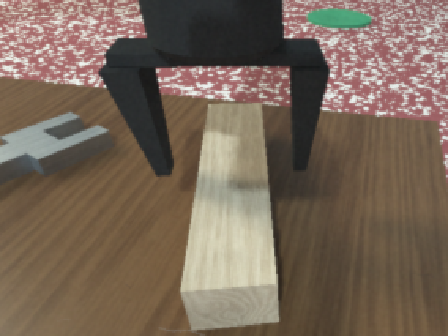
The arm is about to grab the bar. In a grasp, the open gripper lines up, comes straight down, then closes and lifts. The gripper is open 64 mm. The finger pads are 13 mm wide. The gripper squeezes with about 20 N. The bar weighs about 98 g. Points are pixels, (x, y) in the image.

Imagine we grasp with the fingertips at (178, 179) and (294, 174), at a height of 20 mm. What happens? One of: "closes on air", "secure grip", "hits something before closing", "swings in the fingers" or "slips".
secure grip
